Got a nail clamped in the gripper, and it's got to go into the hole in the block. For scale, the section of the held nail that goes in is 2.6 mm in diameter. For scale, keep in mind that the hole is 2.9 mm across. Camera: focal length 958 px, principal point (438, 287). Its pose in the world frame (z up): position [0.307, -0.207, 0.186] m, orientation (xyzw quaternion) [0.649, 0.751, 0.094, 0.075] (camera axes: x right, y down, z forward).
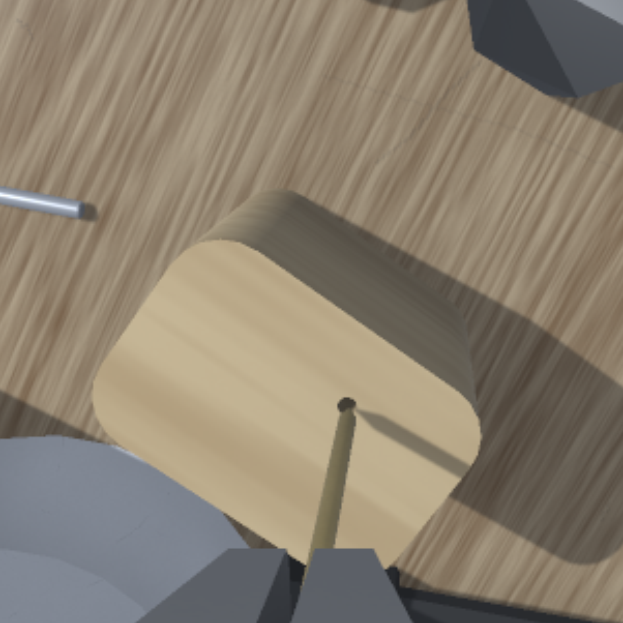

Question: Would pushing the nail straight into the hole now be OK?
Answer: Yes. It's lined up and straight, so slide it straight in.
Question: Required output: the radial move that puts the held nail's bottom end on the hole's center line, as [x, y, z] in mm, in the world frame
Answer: [0.1, -0.4, 0.0]
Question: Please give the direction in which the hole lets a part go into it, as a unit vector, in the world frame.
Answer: [0.00, 0.00, -1.00]
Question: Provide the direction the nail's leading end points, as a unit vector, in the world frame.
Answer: [-0.04, -0.01, -1.00]
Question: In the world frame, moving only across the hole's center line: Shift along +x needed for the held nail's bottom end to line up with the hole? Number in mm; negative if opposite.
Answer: 0.1
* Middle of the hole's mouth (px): (347, 406)
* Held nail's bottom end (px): (349, 409)
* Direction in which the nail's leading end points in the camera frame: [-0.01, -0.27, 0.96]
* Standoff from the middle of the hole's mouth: 1.1 mm
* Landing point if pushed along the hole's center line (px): (350, 406)
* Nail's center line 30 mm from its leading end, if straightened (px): (328, 502)
